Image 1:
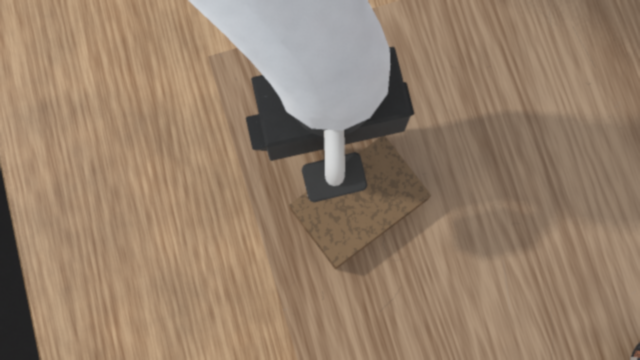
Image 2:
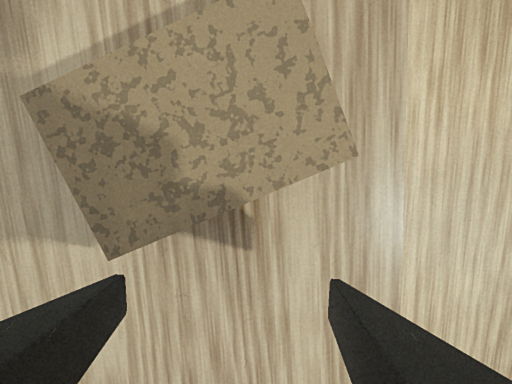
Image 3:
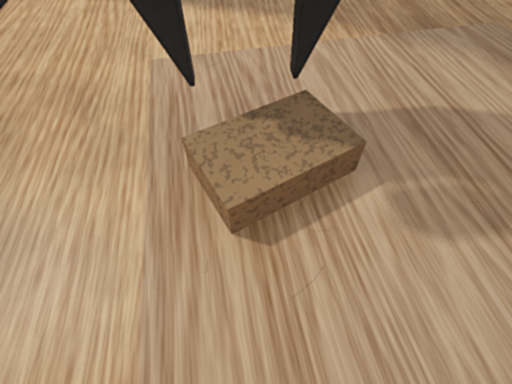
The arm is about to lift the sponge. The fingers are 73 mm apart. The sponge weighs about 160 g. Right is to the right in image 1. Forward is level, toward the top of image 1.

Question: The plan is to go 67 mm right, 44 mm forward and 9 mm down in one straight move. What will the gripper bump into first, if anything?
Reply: Nothing
